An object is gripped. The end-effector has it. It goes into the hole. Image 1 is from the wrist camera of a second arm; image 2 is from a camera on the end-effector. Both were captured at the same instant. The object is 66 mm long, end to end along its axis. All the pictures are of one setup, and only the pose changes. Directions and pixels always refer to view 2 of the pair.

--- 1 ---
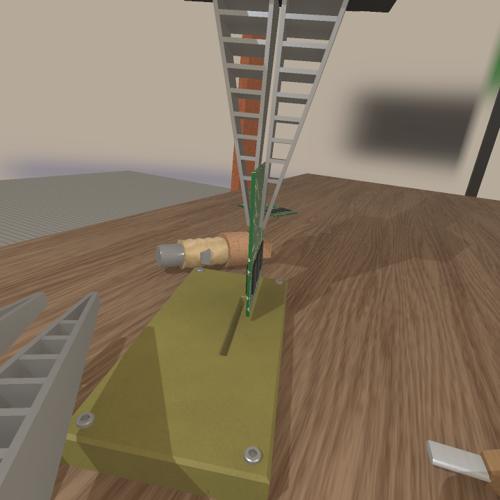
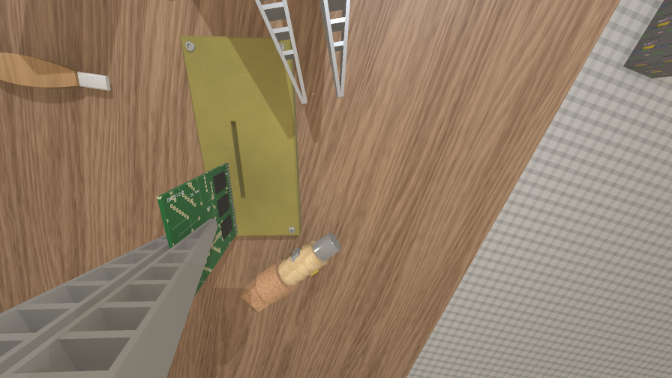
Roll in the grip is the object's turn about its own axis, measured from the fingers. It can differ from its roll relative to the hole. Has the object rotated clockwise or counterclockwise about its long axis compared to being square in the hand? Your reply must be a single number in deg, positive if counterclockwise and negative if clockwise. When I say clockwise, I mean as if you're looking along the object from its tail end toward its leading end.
0
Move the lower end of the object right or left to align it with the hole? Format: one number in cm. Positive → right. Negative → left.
0.6
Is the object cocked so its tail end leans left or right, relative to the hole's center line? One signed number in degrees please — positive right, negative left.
3
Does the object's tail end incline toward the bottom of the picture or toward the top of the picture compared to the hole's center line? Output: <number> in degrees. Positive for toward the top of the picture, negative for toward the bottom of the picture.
1
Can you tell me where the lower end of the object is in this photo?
[231, 199]
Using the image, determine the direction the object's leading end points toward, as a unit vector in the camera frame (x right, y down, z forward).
[-0.09, -0.30, 0.95]
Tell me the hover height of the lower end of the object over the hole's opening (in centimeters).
0.4 cm

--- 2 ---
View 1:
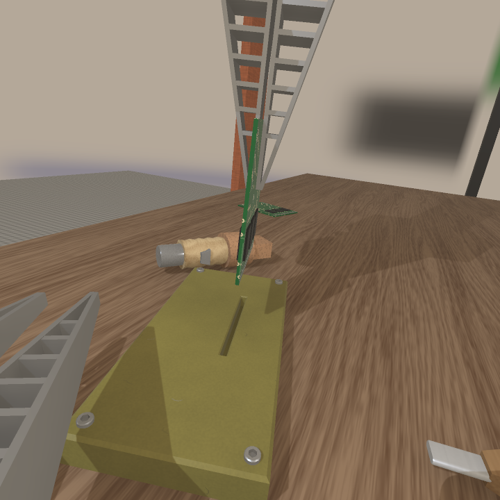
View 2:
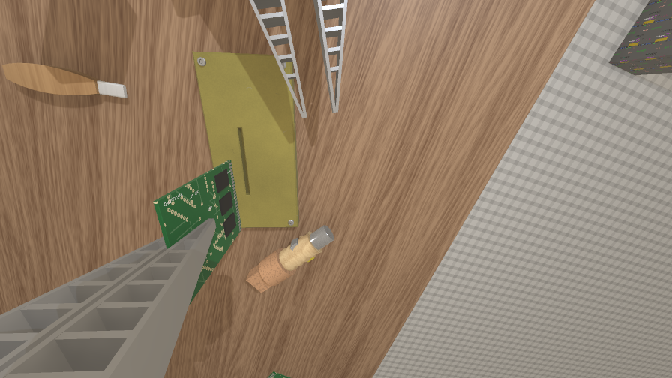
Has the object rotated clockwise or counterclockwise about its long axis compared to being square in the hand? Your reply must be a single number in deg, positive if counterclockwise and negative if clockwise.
0
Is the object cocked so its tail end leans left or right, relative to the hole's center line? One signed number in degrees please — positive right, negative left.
-1
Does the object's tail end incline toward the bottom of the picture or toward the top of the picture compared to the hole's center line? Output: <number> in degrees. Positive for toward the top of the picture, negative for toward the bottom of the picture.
2
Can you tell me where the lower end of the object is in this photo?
[235, 196]
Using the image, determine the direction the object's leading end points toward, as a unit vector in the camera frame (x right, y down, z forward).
[-0.04, -0.34, 0.94]
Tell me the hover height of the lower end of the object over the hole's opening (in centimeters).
2.4 cm
